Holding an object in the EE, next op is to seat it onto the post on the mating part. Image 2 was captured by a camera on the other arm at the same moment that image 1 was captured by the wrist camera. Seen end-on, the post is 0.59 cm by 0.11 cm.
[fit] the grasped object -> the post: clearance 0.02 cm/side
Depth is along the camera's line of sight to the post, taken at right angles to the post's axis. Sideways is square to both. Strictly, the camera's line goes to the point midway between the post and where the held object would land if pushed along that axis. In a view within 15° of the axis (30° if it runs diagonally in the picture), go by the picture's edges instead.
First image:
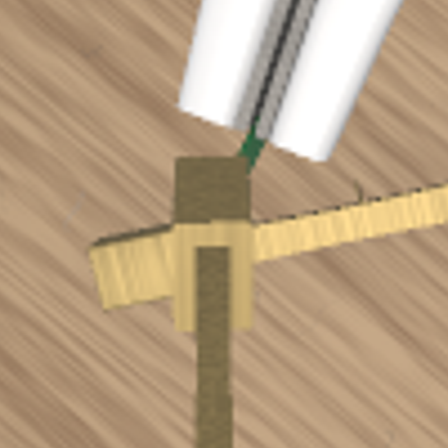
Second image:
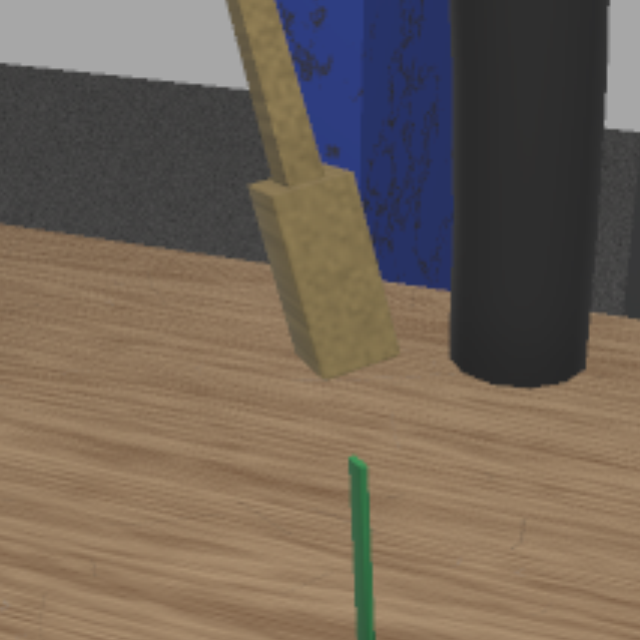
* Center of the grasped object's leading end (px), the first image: (212, 205)
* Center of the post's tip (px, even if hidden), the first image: (214, 221)
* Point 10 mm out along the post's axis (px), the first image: (198, 253)
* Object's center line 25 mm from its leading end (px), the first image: (212, 289)
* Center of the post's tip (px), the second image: (357, 461)
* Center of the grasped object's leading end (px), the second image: (346, 355)
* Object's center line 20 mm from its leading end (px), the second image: (302, 194)
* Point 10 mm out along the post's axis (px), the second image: (354, 387)
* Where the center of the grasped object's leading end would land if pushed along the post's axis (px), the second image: (352, 488)
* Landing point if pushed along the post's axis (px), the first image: (238, 155)
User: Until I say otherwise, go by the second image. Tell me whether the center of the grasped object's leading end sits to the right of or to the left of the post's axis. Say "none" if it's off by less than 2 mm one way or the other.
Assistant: none
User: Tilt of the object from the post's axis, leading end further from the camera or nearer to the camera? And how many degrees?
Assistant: 5° further
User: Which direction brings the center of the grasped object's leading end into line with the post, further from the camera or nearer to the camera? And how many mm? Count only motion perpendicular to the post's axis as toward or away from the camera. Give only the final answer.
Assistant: 11 mm further
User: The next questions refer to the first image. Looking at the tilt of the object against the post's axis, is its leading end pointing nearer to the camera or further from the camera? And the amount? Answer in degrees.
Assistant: 7° further
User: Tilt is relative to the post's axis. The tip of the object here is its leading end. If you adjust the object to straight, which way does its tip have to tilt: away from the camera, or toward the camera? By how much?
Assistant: Toward the camera, 7 degrees
